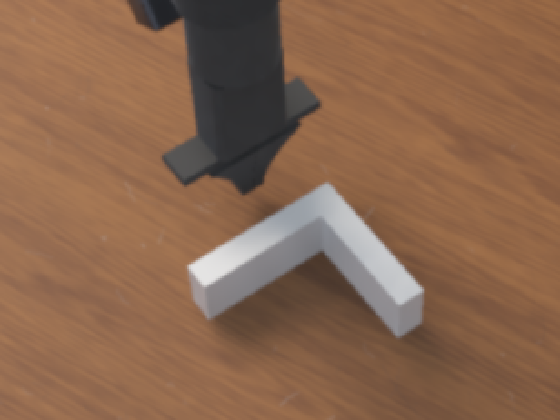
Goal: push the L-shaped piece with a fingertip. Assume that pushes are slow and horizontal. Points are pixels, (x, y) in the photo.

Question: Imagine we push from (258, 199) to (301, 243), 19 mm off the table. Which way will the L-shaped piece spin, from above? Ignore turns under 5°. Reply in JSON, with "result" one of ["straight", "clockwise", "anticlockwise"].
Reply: {"result": "straight"}
